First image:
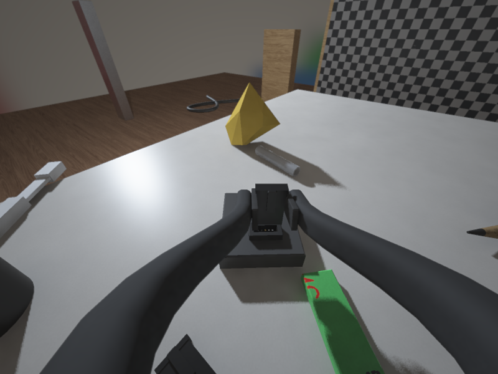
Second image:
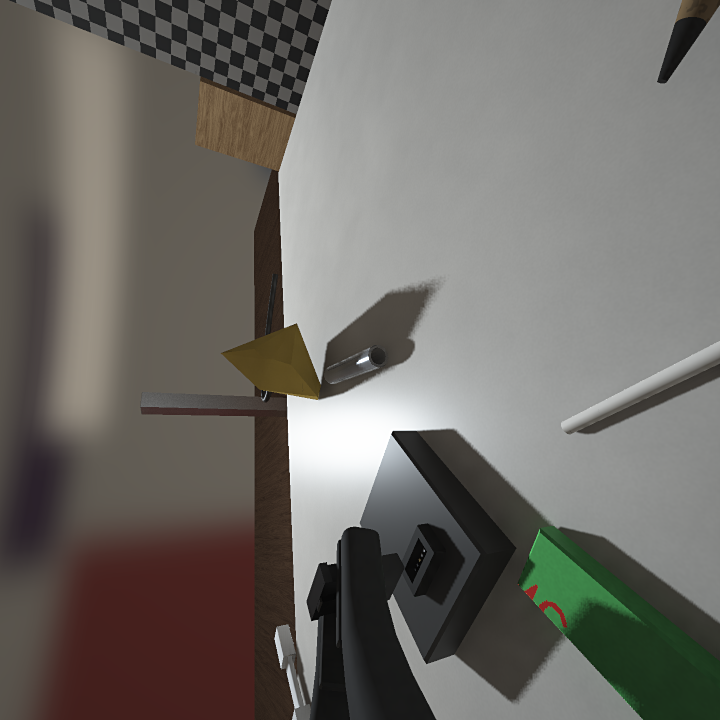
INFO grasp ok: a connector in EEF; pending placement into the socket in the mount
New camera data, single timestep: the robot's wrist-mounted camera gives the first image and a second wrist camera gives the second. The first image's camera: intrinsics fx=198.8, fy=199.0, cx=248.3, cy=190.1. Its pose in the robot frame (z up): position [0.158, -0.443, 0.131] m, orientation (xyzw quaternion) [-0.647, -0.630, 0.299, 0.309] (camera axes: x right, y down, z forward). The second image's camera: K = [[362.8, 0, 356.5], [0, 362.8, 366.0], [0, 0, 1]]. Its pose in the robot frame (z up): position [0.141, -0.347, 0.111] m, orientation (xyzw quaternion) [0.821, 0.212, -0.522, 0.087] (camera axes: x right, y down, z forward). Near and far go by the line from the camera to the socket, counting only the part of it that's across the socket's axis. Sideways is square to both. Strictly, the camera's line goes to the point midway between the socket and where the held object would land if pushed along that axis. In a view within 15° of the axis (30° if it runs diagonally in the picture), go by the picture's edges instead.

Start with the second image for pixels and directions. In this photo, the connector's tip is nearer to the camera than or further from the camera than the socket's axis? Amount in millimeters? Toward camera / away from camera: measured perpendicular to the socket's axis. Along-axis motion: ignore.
Nearer, 2.5 mm

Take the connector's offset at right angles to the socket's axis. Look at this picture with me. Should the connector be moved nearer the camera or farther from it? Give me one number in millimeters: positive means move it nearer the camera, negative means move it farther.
-2.5 mm

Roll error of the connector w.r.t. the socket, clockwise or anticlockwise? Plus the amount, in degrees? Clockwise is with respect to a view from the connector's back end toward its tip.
Clockwise, 2 deg

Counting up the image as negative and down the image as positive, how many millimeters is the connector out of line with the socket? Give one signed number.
+2.7 mm
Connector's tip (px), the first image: x=268, y=221
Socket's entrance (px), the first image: x=265, y=228
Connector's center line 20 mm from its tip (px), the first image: x=271, y=191
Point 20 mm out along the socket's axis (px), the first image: x=267, y=201
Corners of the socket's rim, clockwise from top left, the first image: x=253, y=225, x=276, y=224, x=278, y=231, x=253, y=232
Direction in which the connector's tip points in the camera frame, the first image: [0.00, 0.78, 0.63]
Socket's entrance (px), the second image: x=415, y=560
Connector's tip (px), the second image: x=394, y=576
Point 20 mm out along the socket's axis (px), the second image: x=353, y=572
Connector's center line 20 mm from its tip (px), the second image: x=325, y=590
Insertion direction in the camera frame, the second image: [0.90, 0.08, 0.44]
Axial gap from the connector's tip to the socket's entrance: 9.5 mm
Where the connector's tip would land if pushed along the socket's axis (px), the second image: x=422, y=570
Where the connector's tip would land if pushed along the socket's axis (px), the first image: x=267, y=233
